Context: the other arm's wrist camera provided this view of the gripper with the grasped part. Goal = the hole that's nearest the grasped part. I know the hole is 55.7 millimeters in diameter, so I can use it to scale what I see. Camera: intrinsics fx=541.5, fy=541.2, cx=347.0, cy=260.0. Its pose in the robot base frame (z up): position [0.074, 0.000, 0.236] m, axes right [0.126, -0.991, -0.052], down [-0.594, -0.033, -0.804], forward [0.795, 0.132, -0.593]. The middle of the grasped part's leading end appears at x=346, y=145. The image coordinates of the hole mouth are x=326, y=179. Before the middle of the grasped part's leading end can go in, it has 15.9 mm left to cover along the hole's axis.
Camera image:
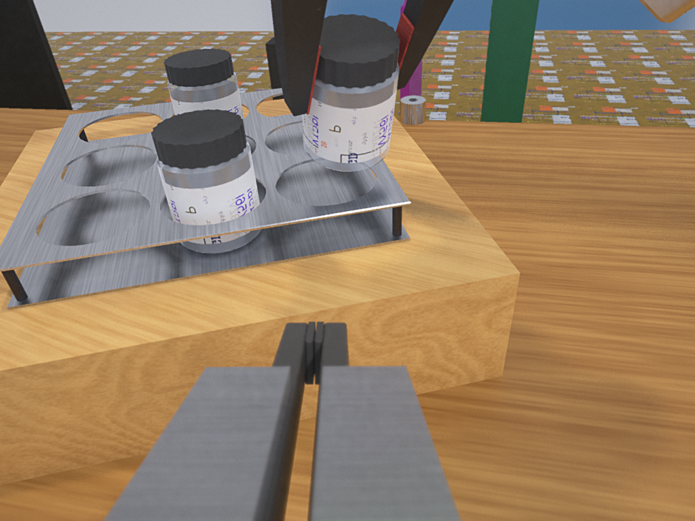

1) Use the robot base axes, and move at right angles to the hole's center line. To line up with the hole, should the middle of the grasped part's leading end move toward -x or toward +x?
-x

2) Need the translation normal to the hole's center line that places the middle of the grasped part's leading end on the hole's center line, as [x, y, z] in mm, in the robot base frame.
[-9.4, 10.9, 0.0]

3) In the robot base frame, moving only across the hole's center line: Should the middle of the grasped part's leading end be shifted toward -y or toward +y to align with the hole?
+y

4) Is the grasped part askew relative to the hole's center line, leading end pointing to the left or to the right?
Left

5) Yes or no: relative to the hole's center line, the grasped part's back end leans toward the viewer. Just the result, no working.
Yes

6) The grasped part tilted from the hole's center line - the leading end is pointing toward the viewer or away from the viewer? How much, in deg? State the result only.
Away, 14°

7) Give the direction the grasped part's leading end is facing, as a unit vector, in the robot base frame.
[0.23, 0.12, -0.97]

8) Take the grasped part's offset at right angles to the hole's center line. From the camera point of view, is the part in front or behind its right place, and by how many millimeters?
Behind, 7.4 mm
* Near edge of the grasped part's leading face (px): x=347, y=171
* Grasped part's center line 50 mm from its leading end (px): x=350, y=60
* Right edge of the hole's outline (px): x=376, y=176
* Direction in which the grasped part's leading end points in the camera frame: [-0.04, 0.64, 0.77]
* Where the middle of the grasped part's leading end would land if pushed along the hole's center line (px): x=347, y=171
